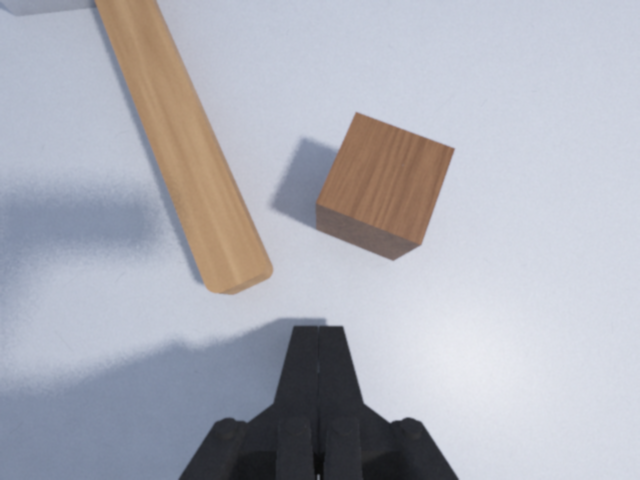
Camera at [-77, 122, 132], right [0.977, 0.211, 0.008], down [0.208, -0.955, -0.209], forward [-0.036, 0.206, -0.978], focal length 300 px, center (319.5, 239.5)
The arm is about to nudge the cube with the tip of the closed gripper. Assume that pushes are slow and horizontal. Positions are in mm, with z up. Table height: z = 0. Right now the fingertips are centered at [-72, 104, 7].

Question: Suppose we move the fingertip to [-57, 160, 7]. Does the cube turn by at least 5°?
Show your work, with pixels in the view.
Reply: The push goes from [318, 352] to [381, 226].
In the view, it goes mostly up.
The center of mass is at [376, 194]. Projected to the push's height, it's at [371, 203].
The push's line passes right of the center of mass.
Pushing up, right of the center of mass, turns it counterclockwise.
Answer: Yes.

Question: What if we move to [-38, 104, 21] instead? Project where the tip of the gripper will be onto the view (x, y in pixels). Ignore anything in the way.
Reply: [416, 380]
